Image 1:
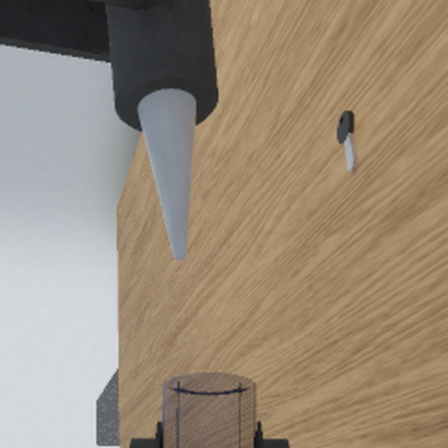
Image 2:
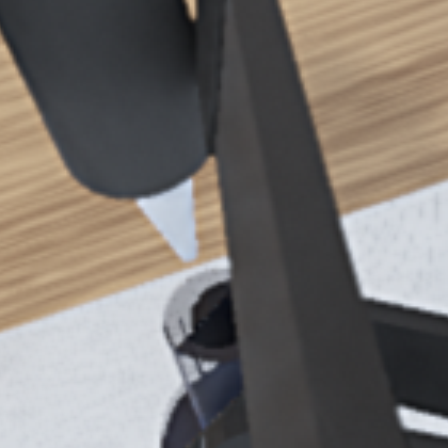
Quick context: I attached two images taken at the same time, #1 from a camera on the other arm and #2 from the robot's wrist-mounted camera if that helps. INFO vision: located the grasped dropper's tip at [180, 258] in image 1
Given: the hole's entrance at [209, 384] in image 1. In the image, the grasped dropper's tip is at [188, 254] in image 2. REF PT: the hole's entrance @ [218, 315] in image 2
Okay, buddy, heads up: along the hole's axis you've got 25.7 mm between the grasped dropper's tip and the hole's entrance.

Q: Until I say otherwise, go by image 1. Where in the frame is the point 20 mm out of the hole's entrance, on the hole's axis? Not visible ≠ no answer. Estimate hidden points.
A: [210, 285]
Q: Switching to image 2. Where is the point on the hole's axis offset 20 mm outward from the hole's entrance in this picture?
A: [192, 243]
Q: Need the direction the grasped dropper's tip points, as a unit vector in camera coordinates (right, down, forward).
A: [0.30, 0.59, 0.75]
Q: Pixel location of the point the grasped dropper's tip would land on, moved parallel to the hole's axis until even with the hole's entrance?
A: [222, 347]
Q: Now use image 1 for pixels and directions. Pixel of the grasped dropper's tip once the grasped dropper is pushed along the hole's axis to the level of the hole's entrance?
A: [178, 384]
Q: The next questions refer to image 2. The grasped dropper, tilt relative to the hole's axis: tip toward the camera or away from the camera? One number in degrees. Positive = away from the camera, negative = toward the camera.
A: 5
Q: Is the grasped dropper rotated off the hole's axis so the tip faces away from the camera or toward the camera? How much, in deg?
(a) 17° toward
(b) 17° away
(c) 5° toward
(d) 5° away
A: d
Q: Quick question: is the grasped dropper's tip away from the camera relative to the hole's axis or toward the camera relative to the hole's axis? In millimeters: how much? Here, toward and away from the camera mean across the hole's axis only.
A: Toward, 6 mm
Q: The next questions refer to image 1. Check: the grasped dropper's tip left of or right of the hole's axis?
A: Left
